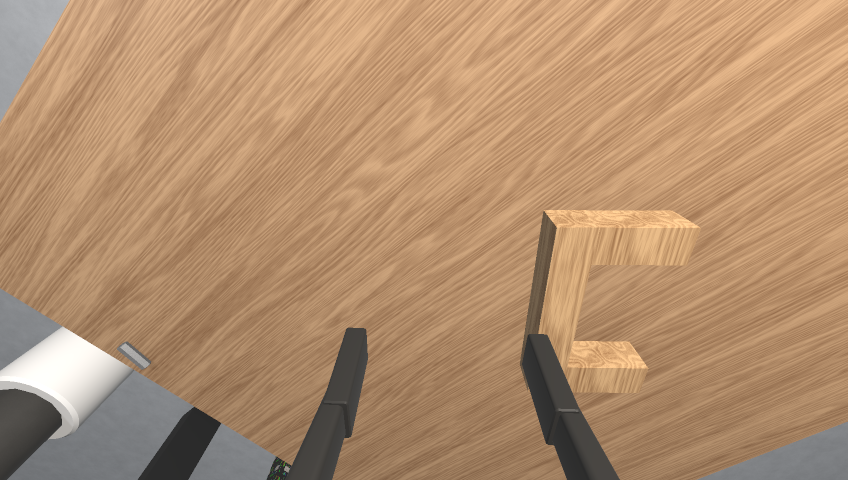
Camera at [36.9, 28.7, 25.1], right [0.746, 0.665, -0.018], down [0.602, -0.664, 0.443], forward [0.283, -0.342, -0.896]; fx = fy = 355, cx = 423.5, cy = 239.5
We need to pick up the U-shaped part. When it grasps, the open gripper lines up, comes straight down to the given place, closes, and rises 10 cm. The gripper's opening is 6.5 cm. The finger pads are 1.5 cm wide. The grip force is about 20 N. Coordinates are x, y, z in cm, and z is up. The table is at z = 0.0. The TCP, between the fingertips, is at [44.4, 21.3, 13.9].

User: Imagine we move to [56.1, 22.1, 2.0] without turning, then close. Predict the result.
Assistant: It's held firmly, and lifts cleanly.

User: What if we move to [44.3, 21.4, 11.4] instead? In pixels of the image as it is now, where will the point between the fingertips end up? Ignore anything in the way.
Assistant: [443, 309]

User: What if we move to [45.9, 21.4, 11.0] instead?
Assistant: [466, 320]

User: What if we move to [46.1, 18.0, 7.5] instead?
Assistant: [424, 318]

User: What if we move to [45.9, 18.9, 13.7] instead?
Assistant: [432, 390]
